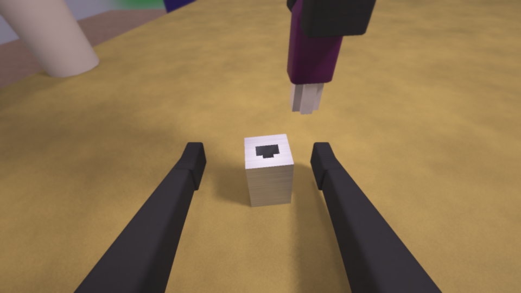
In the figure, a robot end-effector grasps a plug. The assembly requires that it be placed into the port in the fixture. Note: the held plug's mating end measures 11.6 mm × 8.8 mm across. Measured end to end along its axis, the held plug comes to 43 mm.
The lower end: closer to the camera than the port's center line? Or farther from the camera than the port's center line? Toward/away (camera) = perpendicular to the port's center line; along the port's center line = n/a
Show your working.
Lower end at [303, 106], port at [267, 150]
Gap along the axis ≈ 24.8 mm
Pushed straight in, it lands at [299, 146]
Its miss has a component of 4.3 px farther from the camera
Scale that way ≈ 1.31 px/mm
Offset = 4.3 / 1.31 = 3.3 mm
So: farther
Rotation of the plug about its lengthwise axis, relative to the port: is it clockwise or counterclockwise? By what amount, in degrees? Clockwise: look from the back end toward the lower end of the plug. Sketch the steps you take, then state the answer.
Across its lower end, its midline runs from [290, 107] to [315, 105]
Matched to the port, that would run from [290, 107] to [315, 106]
So it's rolled about 1° counterclockwise
So: counterclockwise, 1 degree
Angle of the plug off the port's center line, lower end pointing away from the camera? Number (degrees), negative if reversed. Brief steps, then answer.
If it were straight, the plug would be seen about 57° from end-on
It's seen about 54° from end-on
Its back end leans 57 - 54 = 3° closer to the camera, so its lower end points farther from the camera
So: 3
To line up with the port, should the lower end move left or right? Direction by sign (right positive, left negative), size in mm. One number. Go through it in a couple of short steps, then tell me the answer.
Lower end at [303, 106], port at [267, 150]
Gap along the axis ≈ 24.8 mm
Pushed straight in, it lands at [299, 146]
Its miss has a component of 32.0 px right
Scale that way ≈ 1.89 px/mm
Offset = 32.0 / 1.89 = 16.9 mm
So: -16.9
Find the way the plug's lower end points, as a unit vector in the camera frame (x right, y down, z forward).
[0.01, 0.67, 0.74]
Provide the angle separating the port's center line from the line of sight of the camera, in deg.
46 degrees
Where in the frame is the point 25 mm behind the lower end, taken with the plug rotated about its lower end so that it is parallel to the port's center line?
[308, 49]
